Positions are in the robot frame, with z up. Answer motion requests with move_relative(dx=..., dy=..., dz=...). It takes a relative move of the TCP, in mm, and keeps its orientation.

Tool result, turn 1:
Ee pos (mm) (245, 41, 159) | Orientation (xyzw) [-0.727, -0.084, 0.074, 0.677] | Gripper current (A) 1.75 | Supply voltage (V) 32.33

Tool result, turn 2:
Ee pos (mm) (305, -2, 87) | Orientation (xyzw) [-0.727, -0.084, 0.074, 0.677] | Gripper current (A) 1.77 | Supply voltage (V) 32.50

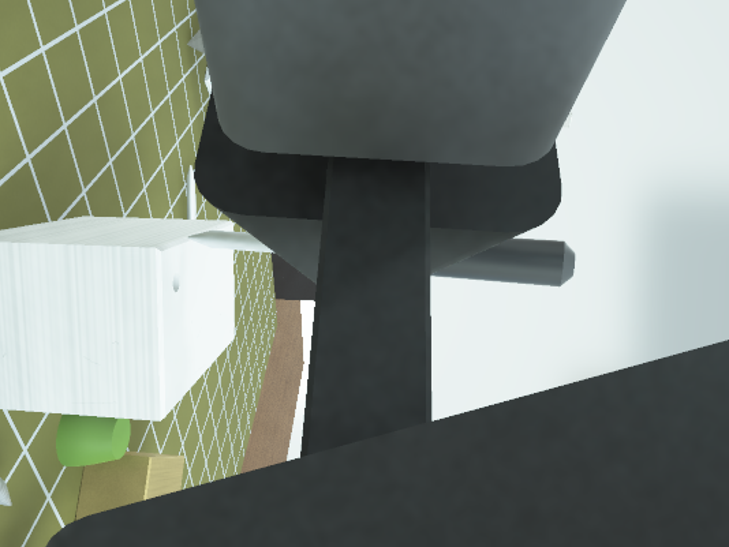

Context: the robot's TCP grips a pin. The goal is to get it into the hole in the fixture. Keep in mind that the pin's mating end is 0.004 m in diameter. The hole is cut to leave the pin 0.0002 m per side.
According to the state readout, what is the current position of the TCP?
(305, -2, 87)
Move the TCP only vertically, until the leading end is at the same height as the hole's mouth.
move_relative(dx=0, dy=0, dz=-1)
